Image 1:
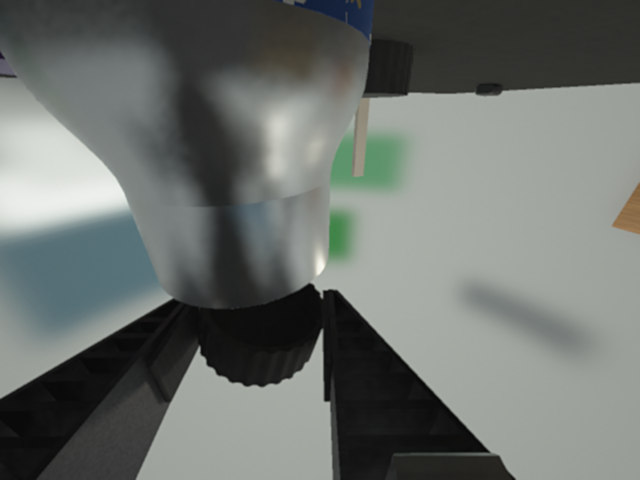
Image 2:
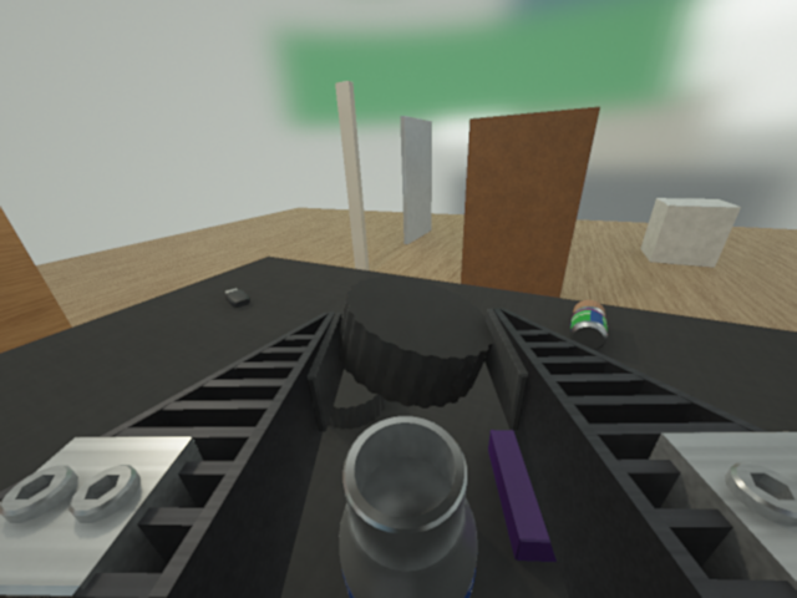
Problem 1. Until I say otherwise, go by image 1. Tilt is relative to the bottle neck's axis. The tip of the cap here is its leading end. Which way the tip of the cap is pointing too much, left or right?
It points too much to the right.
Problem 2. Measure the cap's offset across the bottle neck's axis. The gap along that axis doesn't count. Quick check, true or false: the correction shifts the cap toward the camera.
True
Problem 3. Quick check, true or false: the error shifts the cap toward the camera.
False
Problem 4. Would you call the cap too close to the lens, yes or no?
No
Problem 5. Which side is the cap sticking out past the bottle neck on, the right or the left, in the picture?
right
